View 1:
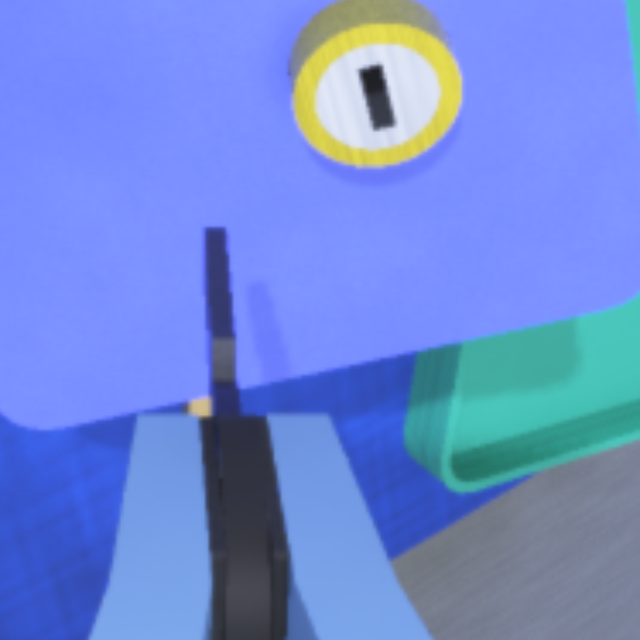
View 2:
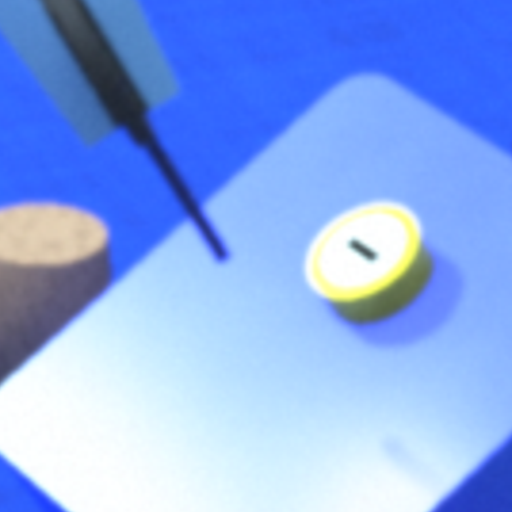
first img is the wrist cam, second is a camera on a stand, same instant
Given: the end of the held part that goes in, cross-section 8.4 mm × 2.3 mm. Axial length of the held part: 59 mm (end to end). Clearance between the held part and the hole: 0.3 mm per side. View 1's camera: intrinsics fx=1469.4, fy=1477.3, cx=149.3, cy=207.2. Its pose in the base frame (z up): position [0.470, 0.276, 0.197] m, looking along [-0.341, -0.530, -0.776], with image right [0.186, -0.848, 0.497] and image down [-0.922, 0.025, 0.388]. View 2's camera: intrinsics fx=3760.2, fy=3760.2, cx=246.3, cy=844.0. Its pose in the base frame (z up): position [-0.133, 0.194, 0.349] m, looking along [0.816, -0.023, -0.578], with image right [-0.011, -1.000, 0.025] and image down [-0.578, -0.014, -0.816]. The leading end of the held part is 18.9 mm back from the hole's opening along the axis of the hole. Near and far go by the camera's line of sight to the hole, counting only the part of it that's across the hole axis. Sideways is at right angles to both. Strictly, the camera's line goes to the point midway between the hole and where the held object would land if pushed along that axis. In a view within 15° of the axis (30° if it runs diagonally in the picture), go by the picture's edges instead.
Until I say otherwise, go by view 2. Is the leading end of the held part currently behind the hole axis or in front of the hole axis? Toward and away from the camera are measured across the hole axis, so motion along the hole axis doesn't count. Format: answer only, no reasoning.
In front
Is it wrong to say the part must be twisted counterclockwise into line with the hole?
No
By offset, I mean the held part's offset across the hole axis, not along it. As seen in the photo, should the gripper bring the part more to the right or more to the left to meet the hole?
It should bring it more to the right.
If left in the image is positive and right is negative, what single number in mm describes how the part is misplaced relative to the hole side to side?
+20 mm
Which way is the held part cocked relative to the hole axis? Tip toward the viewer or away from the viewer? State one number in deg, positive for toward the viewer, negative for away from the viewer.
-2
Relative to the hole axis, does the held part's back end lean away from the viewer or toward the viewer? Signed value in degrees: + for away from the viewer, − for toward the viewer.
-2
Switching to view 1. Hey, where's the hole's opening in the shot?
(377, 97)
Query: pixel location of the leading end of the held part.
(214, 235)
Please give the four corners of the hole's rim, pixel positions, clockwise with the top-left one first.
(357, 69), (381, 63), (396, 125), (373, 131)
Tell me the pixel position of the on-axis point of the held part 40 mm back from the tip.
(232, 529)
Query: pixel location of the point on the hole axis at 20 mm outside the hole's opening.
(400, 199)
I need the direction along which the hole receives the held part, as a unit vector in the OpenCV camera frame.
[0.00, -0.60, 0.80]
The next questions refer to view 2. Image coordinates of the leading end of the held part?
(223, 256)
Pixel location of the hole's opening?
(363, 250)
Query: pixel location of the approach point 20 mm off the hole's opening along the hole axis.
(313, 168)
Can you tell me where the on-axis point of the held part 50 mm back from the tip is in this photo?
(88, 43)
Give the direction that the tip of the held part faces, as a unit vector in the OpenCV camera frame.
[0.40, 0.52, 0.75]
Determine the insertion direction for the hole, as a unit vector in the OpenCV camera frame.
[0.42, 0.54, 0.73]
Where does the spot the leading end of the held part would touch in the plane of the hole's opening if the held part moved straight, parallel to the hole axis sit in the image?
(272, 331)
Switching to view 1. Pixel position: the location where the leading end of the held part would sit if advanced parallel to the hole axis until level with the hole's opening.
(209, 138)
